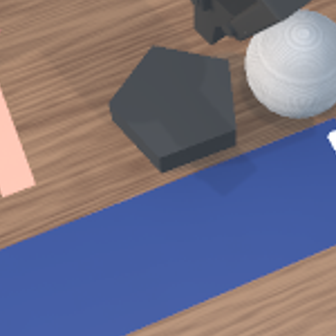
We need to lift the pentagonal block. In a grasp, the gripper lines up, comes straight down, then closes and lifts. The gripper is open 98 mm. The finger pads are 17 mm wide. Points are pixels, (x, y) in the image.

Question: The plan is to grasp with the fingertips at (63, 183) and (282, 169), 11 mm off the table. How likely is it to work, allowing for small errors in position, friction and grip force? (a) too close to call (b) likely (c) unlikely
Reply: c
